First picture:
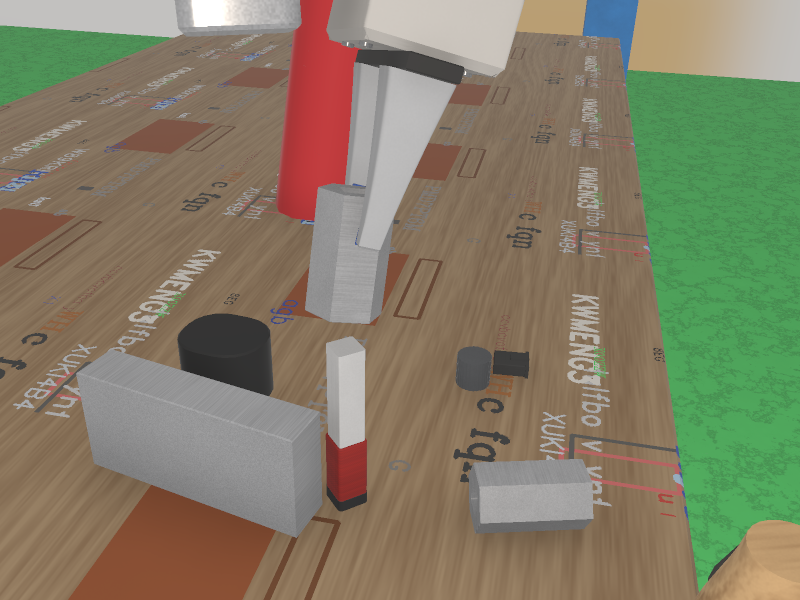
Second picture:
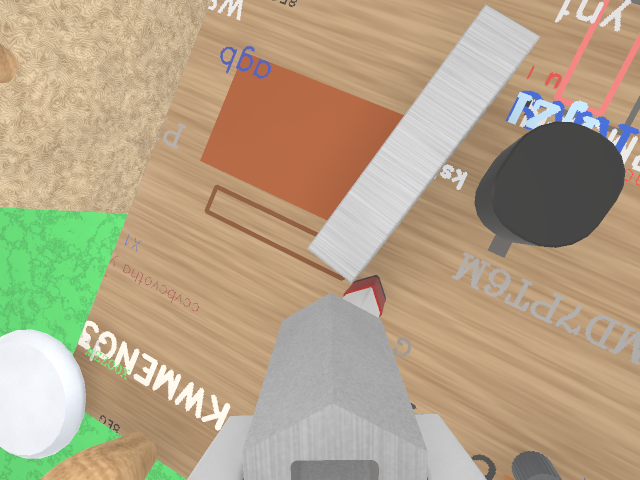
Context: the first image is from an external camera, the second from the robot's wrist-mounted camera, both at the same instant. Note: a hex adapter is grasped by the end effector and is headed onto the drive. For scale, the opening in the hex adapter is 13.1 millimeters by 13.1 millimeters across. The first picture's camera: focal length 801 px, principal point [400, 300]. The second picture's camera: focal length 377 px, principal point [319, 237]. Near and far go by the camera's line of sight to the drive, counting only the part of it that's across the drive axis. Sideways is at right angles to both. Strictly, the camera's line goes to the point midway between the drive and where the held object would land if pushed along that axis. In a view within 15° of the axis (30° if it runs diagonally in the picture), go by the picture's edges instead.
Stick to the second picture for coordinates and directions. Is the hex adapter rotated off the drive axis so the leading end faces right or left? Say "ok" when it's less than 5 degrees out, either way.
left

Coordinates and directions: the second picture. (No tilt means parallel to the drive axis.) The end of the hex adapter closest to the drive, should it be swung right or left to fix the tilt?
It should be swung right.

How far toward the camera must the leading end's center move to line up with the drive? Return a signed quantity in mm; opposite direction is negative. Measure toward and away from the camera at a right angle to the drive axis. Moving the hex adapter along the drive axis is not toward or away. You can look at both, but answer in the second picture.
-0.1

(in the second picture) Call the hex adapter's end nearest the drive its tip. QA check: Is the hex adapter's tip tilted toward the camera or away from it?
The tip is tilted 3° toward the camera.

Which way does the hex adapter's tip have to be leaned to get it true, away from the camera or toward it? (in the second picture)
Away

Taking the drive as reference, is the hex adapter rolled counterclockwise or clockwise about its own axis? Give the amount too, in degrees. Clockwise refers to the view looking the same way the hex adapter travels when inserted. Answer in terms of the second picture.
17 degrees clockwise
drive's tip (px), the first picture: [345, 346]
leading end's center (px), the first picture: [343, 312]
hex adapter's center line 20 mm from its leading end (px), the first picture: [349, 264]
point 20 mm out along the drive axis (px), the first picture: [345, 304]
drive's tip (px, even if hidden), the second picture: [347, 333]
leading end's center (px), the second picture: [332, 345]
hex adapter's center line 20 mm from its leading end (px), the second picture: [332, 386]
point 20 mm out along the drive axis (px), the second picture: [337, 353]
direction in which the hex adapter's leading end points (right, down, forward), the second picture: [0.02, -0.18, 0.98]
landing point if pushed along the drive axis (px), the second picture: [341, 329]
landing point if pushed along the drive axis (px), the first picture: [343, 349]
